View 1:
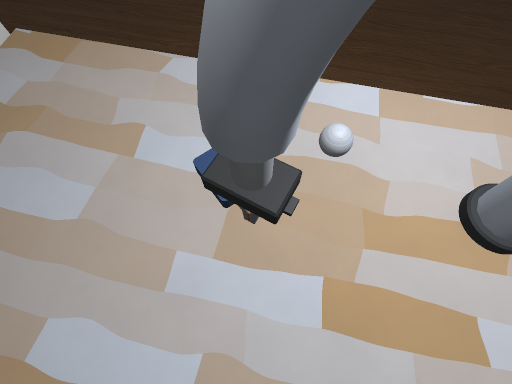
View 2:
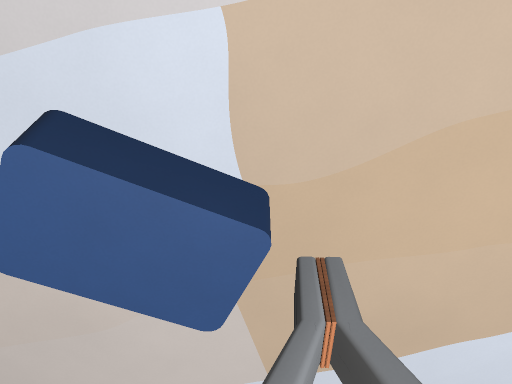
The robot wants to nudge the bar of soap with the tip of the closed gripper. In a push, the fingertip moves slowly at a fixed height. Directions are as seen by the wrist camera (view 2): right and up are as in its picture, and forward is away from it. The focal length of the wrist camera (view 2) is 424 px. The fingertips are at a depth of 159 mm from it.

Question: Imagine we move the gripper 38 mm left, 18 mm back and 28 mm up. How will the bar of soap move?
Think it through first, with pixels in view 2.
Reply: The push goes from (317, 279) to (210, 207).
In view 2, it goes mostly left.
The center of mass is at (136, 229). Projected to the push's height, it's at (140, 219).
The push's line passes above the center of mass.
Pushing left, above the center of mass, turns it counterclockwise.
Answer: It slides, and turns counterclockwise by about 25° (seen from above).
